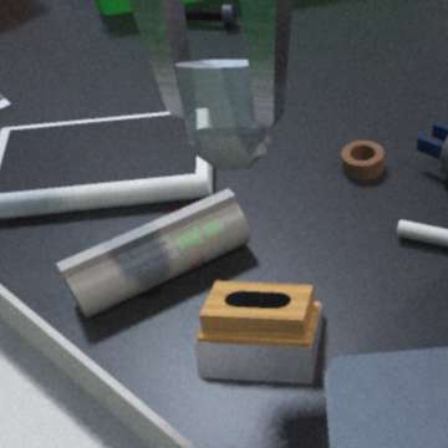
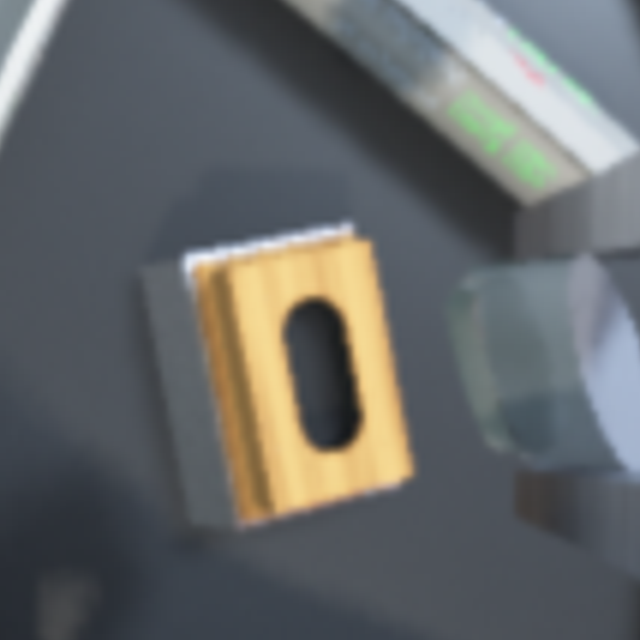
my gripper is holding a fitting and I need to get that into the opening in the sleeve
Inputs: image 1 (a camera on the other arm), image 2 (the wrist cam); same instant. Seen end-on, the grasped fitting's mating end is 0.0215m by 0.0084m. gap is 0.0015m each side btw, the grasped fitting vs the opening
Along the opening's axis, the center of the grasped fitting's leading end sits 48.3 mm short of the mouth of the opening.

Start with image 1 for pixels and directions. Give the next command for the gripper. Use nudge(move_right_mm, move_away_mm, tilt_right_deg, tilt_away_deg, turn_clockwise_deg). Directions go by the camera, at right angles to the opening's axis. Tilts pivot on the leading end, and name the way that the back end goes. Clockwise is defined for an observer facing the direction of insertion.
nudge(2.6, 2.0, 0, 0, 9)
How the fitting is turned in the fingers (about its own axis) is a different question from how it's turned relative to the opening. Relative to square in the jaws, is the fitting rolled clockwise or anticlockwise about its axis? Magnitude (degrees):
Anticlockwise, 21 deg
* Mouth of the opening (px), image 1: (257,299)
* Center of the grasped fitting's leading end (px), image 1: (232,167)
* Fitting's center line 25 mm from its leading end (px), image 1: (221,77)
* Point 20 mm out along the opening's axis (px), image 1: (251,248)
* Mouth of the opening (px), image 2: (323,374)
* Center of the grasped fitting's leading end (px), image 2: (473,365)
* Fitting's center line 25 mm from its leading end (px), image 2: (593,364)
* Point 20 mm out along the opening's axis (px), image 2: (385,375)
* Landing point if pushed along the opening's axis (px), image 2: (305,366)
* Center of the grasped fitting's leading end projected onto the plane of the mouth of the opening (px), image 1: (251,303)
